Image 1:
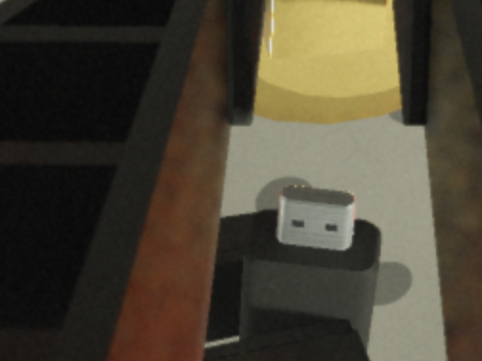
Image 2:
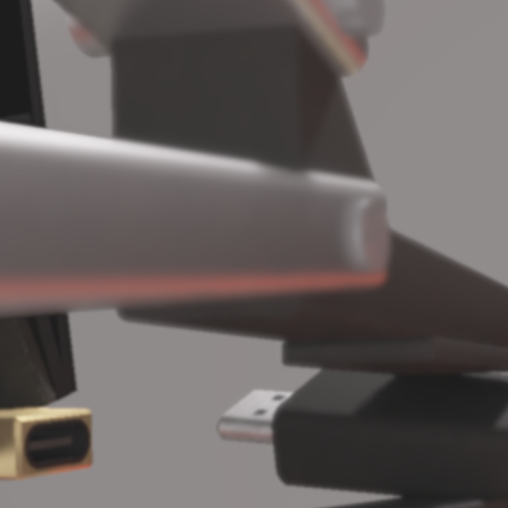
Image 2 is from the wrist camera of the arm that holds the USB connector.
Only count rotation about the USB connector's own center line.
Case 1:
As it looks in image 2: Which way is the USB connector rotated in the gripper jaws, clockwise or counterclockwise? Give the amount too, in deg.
23° counterclockwise

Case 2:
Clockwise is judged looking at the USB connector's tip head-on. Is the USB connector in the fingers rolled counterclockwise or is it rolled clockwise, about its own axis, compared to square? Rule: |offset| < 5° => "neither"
clockwise

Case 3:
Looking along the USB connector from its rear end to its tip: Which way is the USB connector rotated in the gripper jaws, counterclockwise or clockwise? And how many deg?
23° counterclockwise
